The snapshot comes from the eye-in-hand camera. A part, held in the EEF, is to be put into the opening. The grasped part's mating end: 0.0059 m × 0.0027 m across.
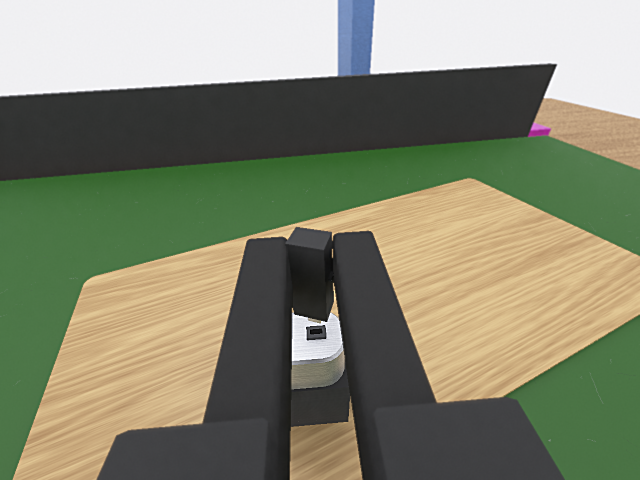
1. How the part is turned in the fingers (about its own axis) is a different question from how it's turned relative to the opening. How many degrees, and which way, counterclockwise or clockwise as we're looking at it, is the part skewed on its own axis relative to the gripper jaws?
21 degrees clockwise

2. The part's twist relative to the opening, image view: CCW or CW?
CW

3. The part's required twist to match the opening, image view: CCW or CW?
CCW

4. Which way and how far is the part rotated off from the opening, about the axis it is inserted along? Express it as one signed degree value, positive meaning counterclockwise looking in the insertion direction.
-21°

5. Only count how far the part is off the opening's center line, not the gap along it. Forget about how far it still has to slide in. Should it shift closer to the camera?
No

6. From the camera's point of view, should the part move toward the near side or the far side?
Toward the far side.
